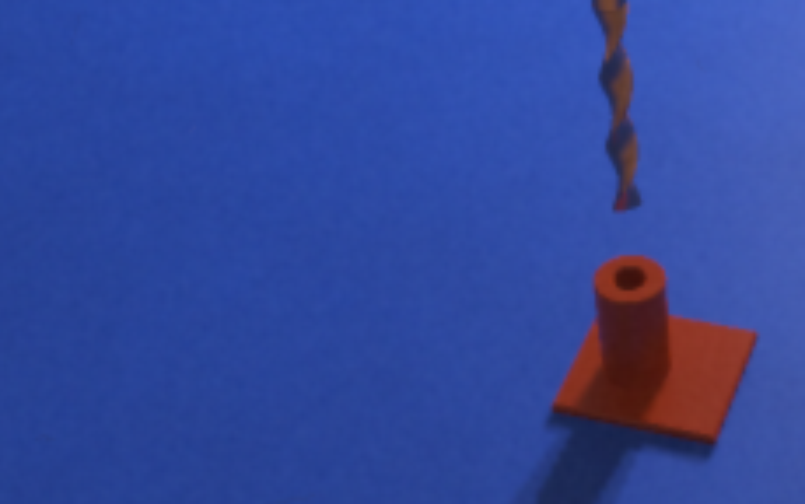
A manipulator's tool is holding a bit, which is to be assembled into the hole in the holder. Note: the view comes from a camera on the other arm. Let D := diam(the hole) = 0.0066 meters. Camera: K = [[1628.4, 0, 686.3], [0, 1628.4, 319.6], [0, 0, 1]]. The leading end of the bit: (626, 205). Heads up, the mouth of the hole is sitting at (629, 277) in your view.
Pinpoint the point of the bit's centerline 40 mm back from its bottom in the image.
(611, 31)
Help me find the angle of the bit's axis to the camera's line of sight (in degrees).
50°
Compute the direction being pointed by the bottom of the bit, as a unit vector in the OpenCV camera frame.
[0.04, 0.72, 0.69]
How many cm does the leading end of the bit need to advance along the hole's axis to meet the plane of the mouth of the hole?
2.0 cm
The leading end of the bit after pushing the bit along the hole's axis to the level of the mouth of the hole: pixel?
(633, 281)
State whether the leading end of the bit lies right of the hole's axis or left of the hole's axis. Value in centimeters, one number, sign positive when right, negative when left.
0.1
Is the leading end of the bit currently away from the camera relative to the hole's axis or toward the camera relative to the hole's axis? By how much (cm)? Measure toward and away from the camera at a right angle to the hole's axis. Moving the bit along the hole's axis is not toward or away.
Toward, 0.1 cm
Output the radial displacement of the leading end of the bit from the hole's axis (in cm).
0.1 cm
